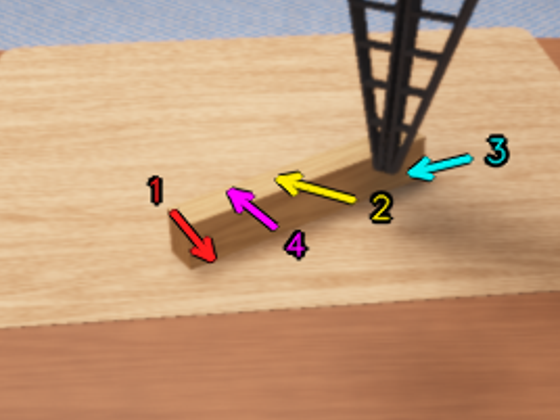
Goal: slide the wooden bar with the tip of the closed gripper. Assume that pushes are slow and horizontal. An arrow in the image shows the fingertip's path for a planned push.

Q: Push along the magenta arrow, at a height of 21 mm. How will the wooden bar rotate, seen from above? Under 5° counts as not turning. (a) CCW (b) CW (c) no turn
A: b

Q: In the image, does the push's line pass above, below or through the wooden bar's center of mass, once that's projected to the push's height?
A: Below it

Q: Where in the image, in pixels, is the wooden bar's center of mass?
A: (305, 191)

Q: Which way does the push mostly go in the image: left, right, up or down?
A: left

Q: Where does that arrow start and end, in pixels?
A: From (273, 226) to (231, 192)
